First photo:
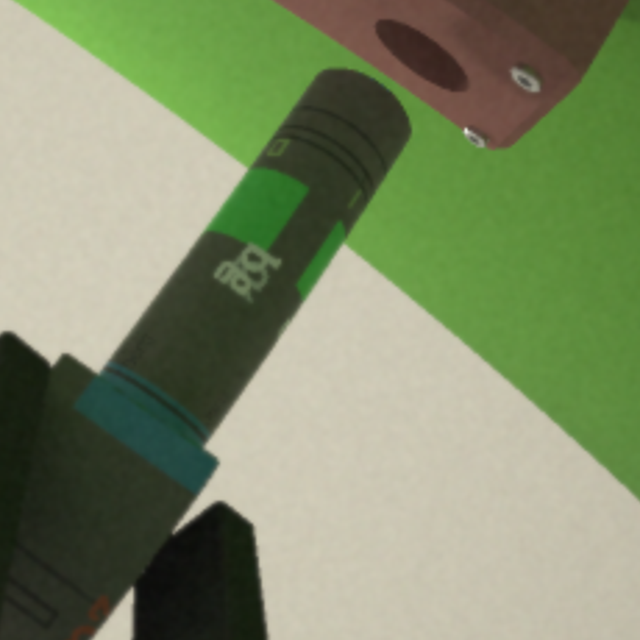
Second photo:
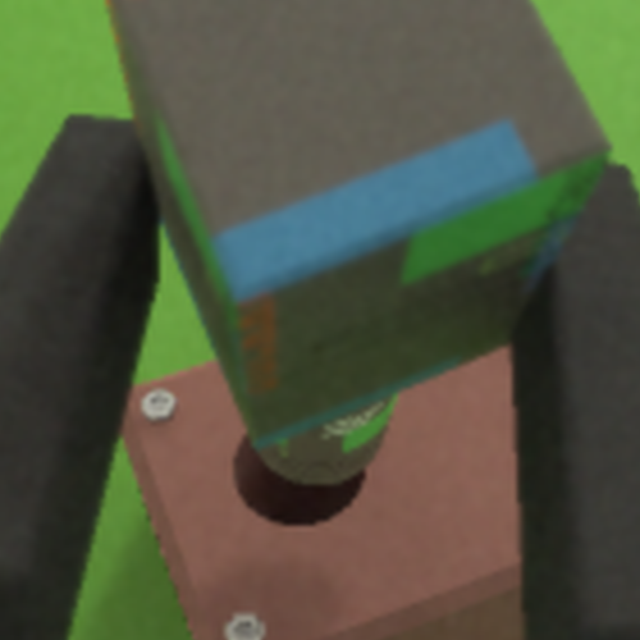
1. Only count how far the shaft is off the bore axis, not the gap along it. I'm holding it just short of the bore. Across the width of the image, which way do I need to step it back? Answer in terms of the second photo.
To the left.
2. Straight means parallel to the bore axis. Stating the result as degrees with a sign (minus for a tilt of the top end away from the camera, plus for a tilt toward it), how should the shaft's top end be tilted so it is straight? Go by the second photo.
-17°
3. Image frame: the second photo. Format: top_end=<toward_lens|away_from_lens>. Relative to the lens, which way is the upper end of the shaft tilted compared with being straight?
top_end=toward_lens
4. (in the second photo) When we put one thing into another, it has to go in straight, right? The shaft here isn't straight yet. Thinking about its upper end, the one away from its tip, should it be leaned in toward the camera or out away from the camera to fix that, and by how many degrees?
Out away from the camera, 17 degrees.
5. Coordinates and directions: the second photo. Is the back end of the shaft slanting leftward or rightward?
It slants rightward.
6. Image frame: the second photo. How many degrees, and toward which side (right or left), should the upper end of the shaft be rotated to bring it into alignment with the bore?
2° to the left
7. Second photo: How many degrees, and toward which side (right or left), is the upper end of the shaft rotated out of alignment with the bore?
2° to the right
